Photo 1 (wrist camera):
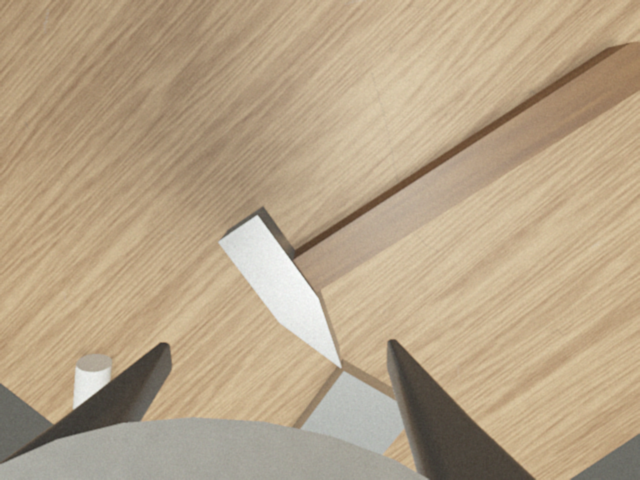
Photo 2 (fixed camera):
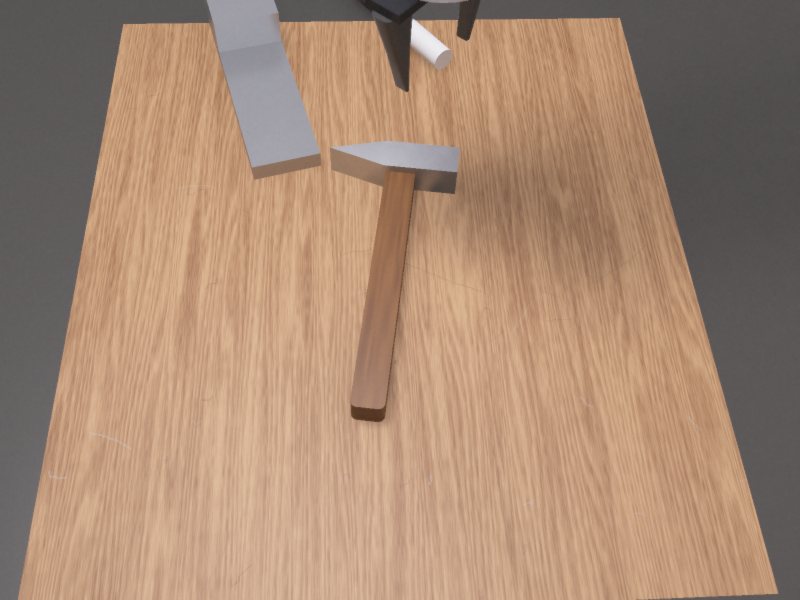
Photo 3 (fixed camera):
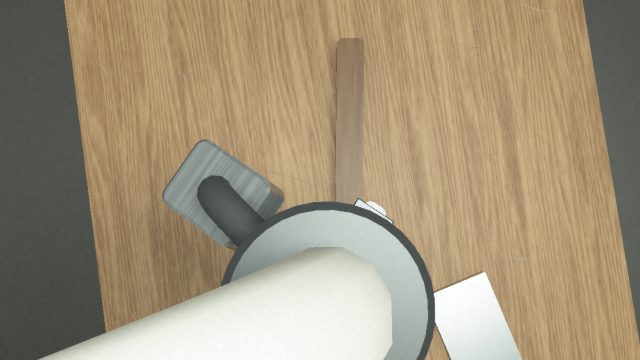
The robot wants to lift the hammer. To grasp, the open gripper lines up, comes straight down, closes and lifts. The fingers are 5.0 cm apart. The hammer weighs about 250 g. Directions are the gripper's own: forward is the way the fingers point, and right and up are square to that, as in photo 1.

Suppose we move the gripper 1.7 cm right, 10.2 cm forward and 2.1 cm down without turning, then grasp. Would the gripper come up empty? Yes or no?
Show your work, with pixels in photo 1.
Open fingertips: (282, 281) and (389, 279)
Their height above the table: 1.1 cm
Way in: a finger hits the hammer at (277, 294).
Answer: Yes

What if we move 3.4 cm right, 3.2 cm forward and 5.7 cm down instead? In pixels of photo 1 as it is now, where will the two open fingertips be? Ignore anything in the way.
(321, 454) and (469, 452)

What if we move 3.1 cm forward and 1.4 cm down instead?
(208, 344) and (370, 341)
